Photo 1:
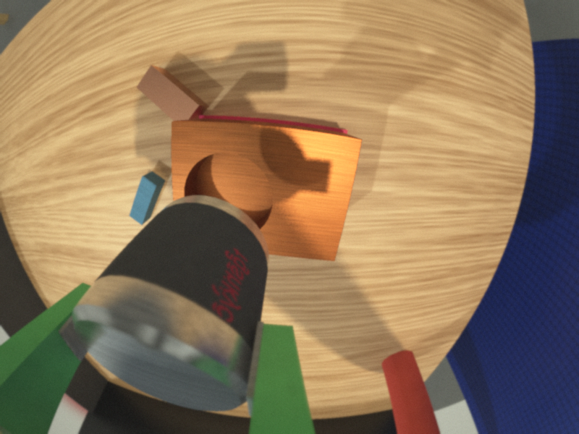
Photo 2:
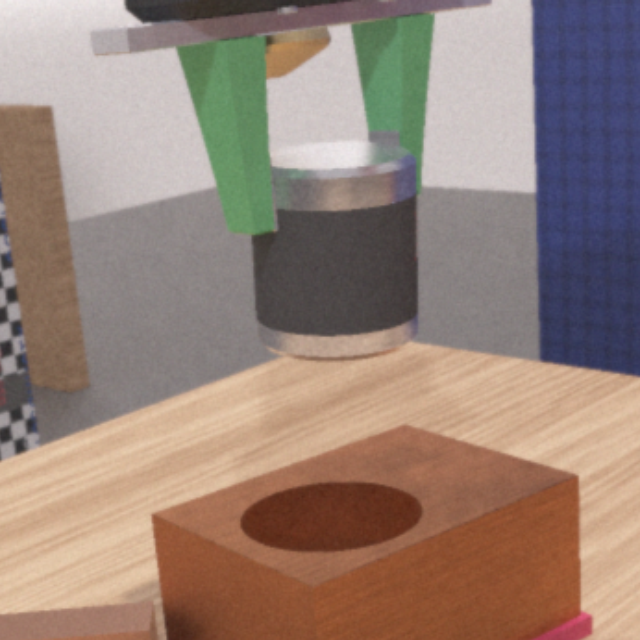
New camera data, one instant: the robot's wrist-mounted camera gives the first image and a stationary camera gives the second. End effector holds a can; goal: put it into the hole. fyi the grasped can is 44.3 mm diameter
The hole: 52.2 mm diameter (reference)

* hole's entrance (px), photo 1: [226, 199]
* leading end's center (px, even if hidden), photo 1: [209, 249]
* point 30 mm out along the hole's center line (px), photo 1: [208, 222]
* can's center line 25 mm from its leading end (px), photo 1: [184, 300]
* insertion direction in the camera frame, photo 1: [0.02, -0.42, 0.91]
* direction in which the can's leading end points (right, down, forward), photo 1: [0.02, -0.46, 0.89]
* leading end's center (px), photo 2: [337, 338]
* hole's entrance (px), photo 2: [331, 514]
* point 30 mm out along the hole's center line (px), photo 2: [323, 415]
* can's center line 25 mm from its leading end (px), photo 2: [334, 249]
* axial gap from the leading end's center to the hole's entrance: 50 mm
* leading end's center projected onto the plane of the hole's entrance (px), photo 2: [350, 507]
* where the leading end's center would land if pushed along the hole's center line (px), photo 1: [238, 200]

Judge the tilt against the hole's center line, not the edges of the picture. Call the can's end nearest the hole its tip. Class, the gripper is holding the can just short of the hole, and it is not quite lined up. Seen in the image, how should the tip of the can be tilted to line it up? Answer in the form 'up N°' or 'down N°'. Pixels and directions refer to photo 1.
down 3°

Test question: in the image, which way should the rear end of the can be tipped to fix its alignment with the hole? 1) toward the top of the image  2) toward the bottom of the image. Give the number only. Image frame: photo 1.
1

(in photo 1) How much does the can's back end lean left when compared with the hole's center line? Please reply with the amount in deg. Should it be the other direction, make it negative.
0

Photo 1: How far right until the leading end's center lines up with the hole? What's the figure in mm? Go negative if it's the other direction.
-7
